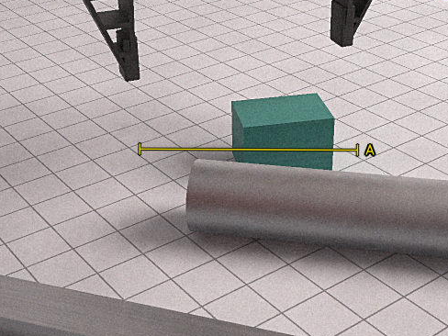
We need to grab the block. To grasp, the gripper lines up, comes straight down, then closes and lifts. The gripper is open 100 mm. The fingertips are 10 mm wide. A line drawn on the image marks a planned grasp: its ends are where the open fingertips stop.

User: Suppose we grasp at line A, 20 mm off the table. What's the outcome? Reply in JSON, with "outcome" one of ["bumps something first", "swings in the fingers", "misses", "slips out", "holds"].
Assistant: {"outcome": "slips out"}
